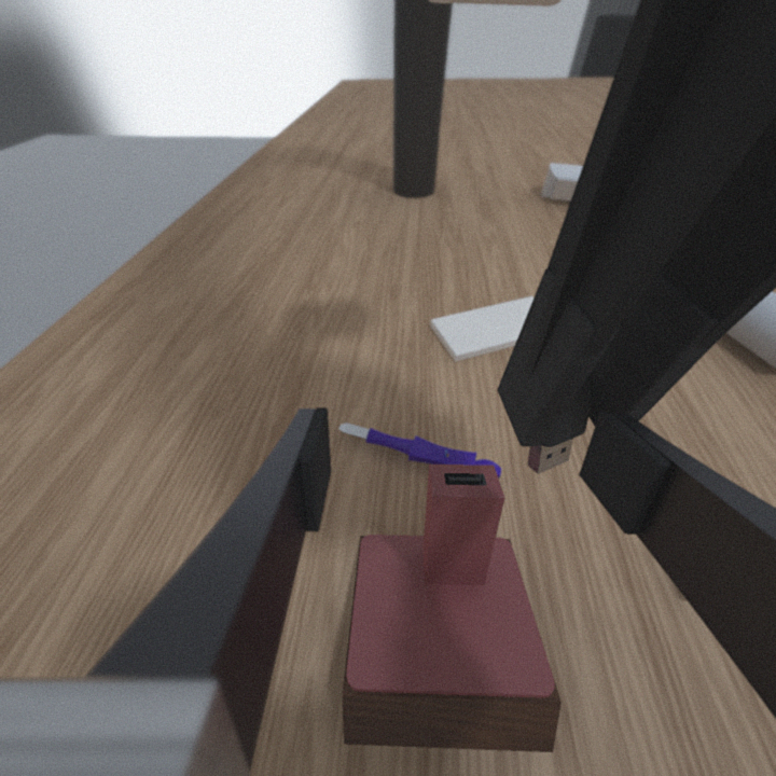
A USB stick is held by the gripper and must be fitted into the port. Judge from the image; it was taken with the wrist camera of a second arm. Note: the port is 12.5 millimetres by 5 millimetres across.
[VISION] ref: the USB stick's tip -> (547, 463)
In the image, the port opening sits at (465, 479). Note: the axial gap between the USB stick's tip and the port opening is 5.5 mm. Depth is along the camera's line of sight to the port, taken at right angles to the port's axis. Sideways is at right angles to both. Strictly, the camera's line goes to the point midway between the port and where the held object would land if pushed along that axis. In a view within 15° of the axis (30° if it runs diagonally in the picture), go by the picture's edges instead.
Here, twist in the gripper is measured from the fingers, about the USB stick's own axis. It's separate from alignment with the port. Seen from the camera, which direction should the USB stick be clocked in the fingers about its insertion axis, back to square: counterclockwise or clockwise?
clockwise

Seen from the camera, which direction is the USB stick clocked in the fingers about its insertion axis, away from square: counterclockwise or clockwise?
counterclockwise

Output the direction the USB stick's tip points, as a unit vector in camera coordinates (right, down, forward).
[0.10, 0.86, 0.49]

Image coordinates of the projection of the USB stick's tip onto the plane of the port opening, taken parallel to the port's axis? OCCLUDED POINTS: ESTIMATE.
(543, 476)

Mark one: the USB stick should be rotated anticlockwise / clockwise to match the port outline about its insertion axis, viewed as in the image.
clockwise

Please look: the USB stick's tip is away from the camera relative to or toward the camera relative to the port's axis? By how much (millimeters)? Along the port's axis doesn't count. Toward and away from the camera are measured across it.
11.0 mm away

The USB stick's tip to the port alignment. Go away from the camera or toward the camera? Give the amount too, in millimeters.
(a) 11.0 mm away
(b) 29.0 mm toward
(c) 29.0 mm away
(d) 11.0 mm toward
d

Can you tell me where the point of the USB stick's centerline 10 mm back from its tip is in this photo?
(552, 437)

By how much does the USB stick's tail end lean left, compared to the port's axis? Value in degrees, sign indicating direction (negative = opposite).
+5.1

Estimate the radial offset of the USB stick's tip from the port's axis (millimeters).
24.7
